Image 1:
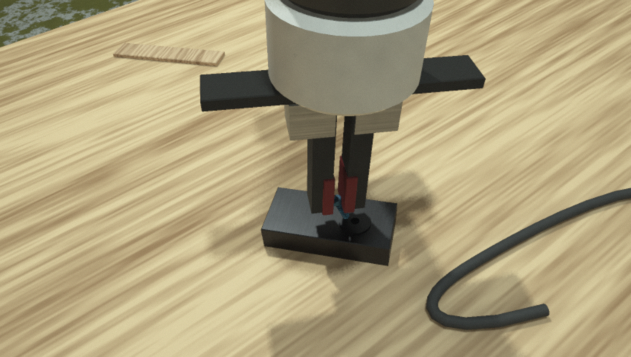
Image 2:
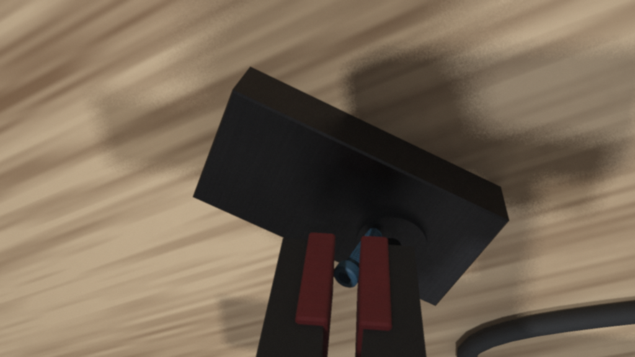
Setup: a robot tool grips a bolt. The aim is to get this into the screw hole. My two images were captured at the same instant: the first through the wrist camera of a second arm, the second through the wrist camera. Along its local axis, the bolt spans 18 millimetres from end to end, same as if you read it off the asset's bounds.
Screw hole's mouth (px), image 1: [355, 220]
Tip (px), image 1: [346, 216]
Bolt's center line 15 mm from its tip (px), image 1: [337, 201]
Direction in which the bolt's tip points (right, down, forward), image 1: [0.38, 0.59, 0.71]
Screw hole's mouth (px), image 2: [391, 245]
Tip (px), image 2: [375, 234]
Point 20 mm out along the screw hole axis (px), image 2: [387, 302]
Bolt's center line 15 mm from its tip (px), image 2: [349, 270]
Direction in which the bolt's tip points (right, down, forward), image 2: [0.48, -0.49, 0.73]
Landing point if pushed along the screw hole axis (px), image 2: [375, 232]
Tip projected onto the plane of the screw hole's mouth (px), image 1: [346, 217]
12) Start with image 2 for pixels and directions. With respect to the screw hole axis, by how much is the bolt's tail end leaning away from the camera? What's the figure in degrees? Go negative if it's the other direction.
2
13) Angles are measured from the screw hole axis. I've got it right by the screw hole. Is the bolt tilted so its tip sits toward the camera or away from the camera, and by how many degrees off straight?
Tip toward the camera, 2°
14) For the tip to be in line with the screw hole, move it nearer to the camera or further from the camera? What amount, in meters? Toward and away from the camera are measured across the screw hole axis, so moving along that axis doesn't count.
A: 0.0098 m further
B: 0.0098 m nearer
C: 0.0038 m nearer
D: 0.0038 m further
D
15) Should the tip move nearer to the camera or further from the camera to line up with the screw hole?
Further
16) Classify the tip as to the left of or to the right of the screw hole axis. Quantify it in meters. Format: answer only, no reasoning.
Left, 0.0043 m
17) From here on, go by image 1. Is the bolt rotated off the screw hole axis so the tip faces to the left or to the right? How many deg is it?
Right, 19°
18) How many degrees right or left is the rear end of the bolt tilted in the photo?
19° left.
